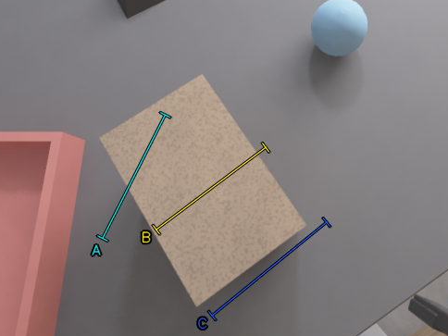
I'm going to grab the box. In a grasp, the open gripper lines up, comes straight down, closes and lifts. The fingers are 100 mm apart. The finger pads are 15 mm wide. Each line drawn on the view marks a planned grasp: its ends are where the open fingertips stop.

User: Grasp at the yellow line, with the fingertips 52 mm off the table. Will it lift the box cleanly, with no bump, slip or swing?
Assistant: Yes.
